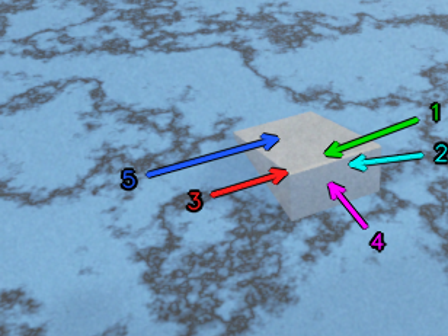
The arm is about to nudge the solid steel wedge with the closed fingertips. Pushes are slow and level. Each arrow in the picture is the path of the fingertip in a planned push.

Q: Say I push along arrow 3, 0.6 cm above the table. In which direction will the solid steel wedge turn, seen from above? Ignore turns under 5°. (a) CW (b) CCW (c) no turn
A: c
